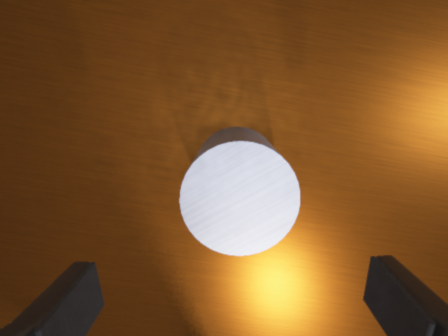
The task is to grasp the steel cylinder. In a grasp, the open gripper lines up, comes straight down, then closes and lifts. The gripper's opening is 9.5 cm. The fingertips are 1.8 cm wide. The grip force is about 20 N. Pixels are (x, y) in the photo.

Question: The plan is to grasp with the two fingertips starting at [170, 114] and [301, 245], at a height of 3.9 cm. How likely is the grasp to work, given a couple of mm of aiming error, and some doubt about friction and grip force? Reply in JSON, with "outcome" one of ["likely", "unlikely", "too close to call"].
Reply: {"outcome": "likely"}
